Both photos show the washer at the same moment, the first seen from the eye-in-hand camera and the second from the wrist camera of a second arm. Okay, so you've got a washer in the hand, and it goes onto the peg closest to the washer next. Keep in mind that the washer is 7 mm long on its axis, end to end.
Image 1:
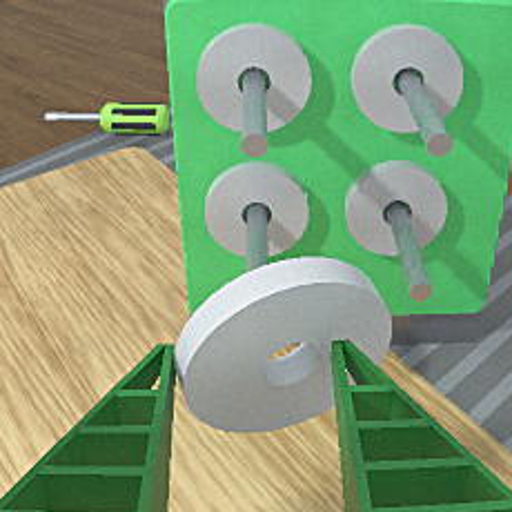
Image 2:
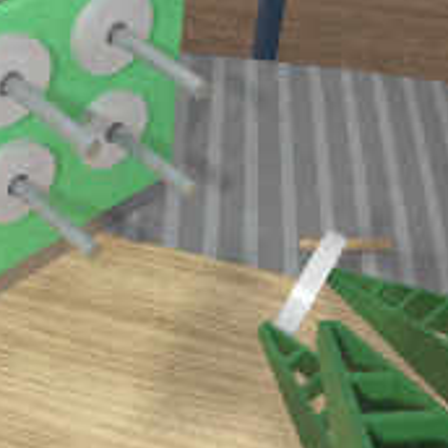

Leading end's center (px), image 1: (278, 338)
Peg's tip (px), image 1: (254, 145)
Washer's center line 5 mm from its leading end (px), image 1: (287, 357)
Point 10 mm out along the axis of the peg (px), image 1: (255, 161)
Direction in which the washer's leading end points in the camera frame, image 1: [-0.33, -0.70, 0.64]
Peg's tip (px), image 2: (93, 149)
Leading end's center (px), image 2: (297, 285)
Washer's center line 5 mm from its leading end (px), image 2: (311, 293)
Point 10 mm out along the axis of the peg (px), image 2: (111, 163)
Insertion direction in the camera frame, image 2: [-0.67, -0.59, 0.45]
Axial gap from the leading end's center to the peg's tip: 96.0 mm
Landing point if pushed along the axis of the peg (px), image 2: (101, 132)
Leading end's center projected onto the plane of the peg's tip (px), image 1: (267, 127)

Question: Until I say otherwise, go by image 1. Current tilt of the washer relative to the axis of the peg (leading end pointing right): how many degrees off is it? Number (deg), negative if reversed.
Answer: -17.8

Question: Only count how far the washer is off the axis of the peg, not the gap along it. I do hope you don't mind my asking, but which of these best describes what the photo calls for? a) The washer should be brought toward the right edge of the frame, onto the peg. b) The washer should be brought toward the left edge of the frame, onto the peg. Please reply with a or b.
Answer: b

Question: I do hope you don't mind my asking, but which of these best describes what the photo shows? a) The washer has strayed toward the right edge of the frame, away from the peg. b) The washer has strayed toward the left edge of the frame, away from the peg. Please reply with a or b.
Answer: a

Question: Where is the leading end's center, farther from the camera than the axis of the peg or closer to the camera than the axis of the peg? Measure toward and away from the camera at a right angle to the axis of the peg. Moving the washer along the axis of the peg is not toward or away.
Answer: Closer

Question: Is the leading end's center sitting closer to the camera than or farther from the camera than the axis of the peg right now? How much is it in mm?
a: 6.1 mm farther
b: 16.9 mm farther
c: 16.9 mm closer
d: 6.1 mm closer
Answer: d

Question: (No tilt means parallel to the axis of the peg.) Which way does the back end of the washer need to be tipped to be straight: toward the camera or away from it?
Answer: The back end needs to be tipped toward the camera.
